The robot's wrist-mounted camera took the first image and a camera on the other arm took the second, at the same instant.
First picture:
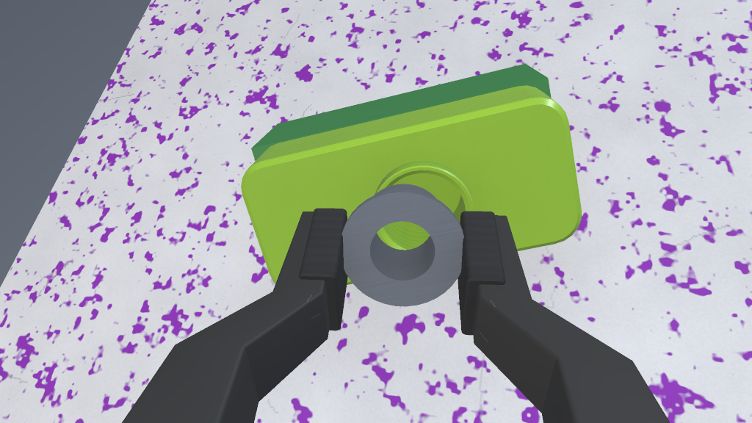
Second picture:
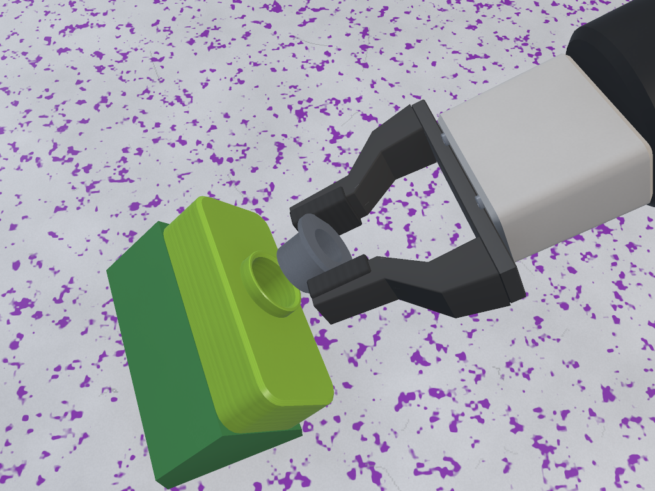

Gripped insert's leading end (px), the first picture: (403, 223)
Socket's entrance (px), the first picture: (422, 215)
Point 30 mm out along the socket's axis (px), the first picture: (424, 261)
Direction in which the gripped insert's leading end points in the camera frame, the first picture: [0.06, -0.36, 0.93]
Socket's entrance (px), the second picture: (276, 279)
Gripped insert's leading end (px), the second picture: (296, 269)
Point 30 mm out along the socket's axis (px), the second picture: (329, 237)
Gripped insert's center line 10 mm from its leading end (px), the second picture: (315, 255)
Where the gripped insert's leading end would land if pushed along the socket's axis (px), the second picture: (273, 287)
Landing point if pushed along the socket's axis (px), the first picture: (404, 206)
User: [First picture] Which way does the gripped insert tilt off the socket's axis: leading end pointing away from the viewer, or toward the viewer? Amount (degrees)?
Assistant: Toward, 1°
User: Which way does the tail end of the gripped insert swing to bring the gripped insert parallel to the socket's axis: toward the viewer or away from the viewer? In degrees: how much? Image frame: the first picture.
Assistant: Toward, 1°
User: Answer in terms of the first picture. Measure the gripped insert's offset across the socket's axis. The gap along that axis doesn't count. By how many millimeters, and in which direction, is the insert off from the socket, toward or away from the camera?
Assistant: 2.8 mm toward the camera
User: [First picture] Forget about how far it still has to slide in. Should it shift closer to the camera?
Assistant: No
